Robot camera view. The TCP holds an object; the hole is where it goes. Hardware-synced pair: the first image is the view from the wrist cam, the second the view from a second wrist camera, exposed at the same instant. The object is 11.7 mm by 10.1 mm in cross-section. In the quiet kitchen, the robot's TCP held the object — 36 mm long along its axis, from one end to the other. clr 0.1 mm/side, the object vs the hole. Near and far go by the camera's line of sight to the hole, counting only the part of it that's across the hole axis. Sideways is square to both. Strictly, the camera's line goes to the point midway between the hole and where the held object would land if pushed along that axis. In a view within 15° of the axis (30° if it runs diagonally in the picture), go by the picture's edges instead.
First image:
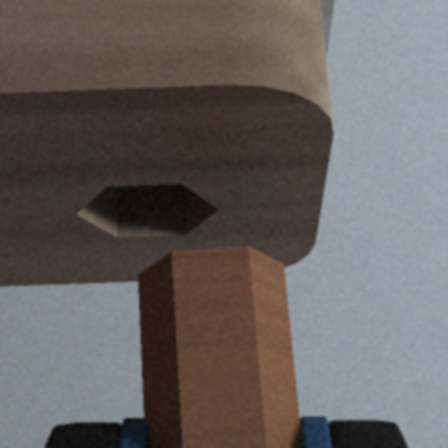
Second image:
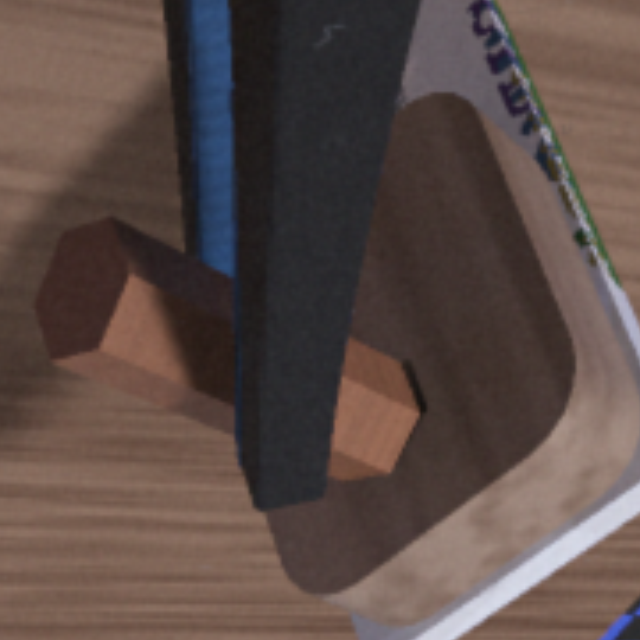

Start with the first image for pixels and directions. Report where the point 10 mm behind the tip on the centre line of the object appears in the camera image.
(220, 396)
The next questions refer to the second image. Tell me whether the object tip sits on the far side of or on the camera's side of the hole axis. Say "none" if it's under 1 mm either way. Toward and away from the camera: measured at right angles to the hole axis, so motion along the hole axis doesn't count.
Camera's side
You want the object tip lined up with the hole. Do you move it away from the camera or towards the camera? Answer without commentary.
Away
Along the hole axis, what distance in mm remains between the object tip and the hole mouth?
6 mm
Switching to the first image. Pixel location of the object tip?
(210, 269)
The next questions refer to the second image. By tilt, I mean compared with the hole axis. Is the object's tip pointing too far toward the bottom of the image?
No
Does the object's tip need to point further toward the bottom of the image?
Yes
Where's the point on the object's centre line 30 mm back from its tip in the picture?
(135, 315)
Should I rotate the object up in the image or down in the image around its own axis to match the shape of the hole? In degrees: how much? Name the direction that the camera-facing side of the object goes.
0°
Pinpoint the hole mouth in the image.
(378, 416)
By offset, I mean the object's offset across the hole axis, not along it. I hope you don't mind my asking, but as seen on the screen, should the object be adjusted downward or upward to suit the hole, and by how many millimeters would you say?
Upward, 1 mm
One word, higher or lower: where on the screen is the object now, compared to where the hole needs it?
lower
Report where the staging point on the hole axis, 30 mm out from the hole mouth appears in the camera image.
(167, 290)
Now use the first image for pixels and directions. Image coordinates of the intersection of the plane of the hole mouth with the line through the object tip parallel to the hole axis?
(208, 199)
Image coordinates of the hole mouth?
(147, 212)
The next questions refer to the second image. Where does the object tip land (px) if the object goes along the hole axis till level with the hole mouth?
(408, 445)
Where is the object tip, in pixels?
(370, 422)
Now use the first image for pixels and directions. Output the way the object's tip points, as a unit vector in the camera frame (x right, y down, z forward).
[-0.06, -0.89, 0.45]
